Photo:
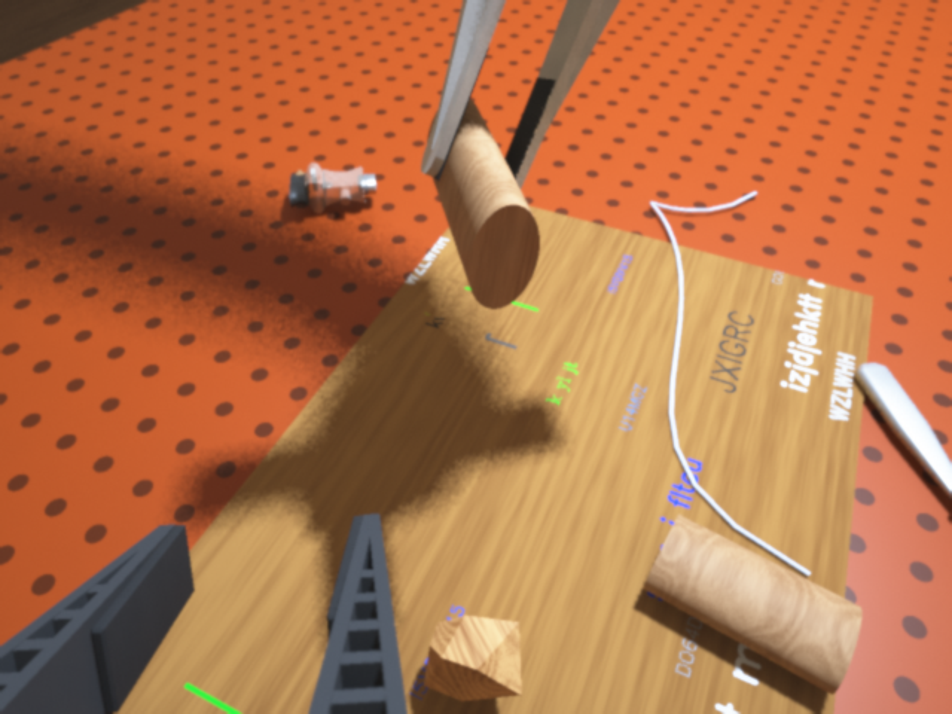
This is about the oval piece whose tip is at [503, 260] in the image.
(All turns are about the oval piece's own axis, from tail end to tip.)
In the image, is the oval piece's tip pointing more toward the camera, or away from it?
toward
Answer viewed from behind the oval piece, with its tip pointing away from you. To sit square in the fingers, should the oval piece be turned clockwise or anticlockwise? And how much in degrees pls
anticlockwise, 21°
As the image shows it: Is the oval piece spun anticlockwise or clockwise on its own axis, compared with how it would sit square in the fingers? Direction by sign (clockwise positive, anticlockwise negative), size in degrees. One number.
-21
